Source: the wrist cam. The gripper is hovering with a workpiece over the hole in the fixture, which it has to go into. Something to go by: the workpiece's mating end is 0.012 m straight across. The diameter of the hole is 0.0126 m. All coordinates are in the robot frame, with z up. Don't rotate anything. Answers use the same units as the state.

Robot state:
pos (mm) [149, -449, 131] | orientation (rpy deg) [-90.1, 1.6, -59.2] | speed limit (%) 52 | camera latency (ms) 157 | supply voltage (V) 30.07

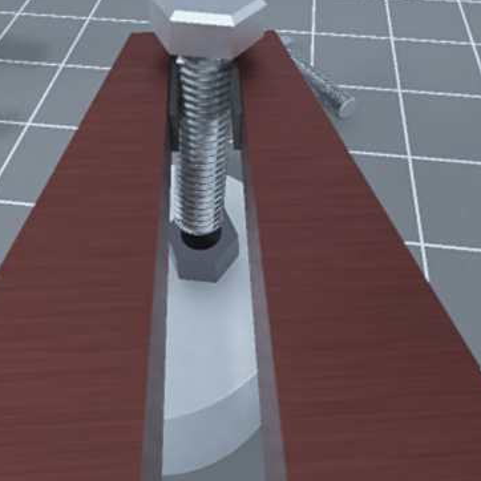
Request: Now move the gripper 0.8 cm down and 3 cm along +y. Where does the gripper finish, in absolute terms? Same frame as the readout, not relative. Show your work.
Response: Now at [149, -449, 131]
Move by [0, 30, -8]
x: 149 + 0 = 149
y: -449 + 30 = -419
z: 131 - 8 = 123
Final answer: [149, -419, 123]
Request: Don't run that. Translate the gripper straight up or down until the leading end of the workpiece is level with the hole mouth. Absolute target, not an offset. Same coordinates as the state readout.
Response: [149, -449, 96]
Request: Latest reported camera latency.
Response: 157 ms
